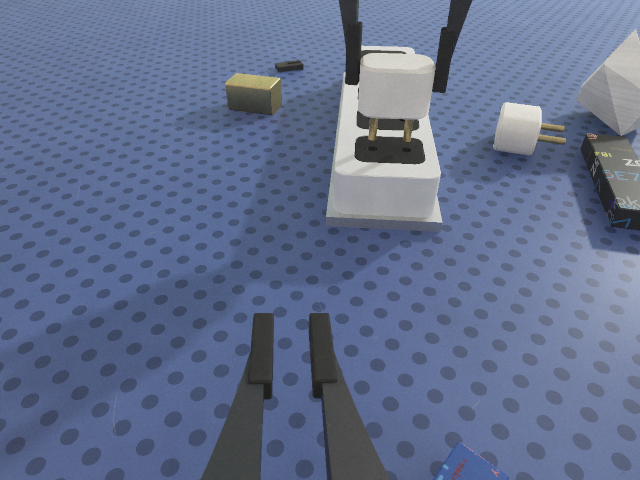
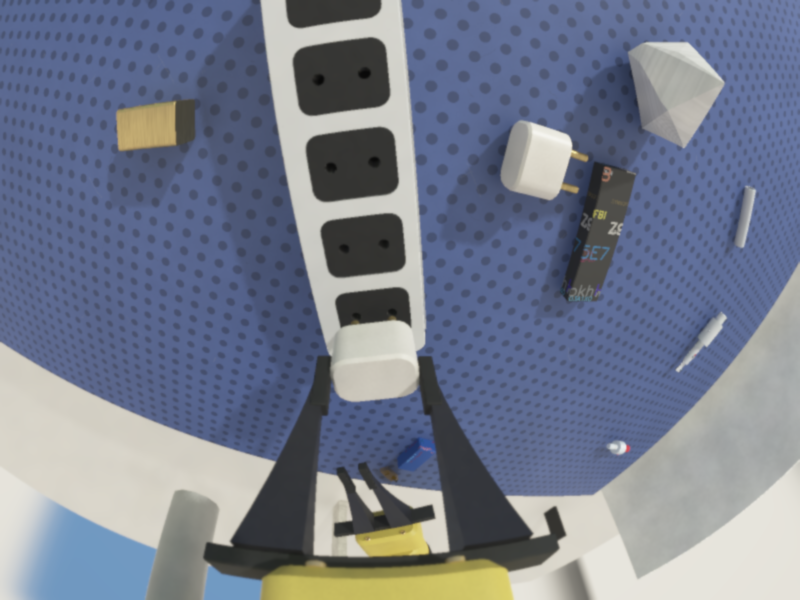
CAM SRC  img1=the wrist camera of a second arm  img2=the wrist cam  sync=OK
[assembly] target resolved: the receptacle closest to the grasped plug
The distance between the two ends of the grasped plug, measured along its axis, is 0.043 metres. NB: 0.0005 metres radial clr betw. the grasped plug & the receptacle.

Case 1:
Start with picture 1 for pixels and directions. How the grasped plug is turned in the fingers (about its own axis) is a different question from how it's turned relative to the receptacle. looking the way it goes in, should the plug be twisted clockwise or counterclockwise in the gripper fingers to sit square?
clockwise
